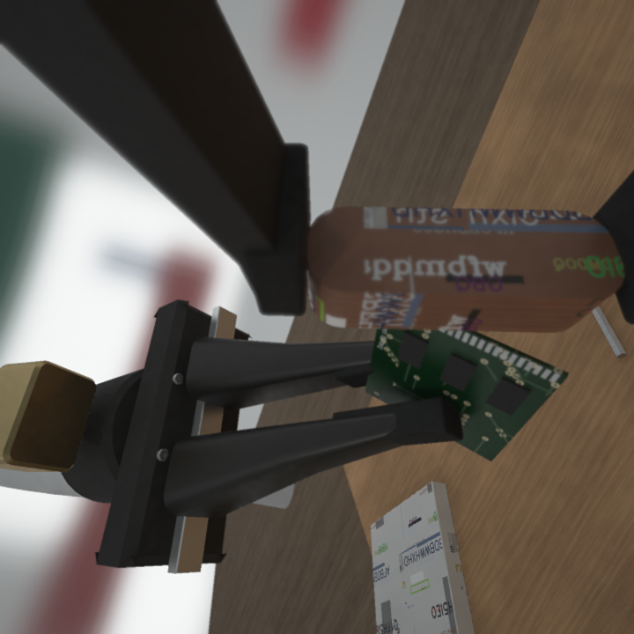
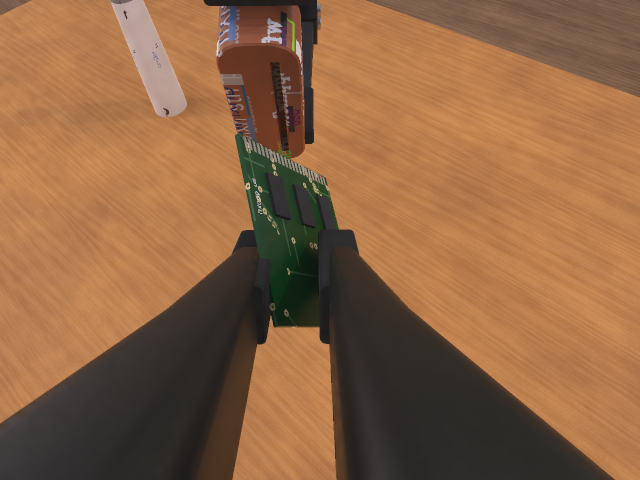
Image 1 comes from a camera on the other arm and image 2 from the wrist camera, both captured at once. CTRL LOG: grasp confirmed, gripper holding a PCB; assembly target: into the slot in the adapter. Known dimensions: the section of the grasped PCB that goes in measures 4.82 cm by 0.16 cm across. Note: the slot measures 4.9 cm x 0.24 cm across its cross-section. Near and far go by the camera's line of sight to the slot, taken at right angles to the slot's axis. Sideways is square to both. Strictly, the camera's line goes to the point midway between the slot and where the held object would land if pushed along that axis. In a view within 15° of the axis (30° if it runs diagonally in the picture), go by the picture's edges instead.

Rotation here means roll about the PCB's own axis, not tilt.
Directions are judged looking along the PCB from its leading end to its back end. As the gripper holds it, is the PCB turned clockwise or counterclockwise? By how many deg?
Clockwise, 31°
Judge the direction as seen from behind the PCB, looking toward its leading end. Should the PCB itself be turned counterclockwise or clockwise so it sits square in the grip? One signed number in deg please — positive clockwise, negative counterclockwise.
+31
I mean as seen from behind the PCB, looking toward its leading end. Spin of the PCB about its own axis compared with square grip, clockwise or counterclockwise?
Counterclockwise
